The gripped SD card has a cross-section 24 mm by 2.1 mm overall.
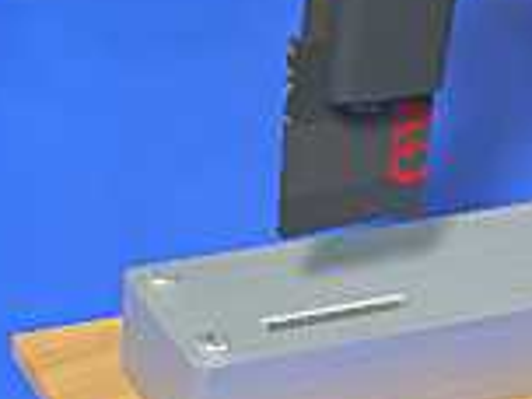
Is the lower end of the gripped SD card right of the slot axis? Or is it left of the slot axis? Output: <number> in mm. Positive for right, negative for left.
0.0
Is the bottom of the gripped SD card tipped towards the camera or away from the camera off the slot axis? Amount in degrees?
2 degrees away
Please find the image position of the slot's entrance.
(337, 313)
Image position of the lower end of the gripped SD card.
(349, 222)
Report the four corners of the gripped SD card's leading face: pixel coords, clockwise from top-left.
(277, 234), (414, 205), (420, 211), (282, 240)
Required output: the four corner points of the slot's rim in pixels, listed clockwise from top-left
(264, 320), (400, 296), (409, 305), (272, 330)
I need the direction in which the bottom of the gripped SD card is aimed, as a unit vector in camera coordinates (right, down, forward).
[0.01, 0.76, 0.65]
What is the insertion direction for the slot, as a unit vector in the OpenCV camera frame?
[-0.04, 0.77, 0.63]
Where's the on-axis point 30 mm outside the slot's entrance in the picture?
(360, 142)
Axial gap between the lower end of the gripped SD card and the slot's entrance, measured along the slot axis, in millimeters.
16.4 mm
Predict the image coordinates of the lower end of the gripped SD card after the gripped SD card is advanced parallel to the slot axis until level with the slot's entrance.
(337, 312)
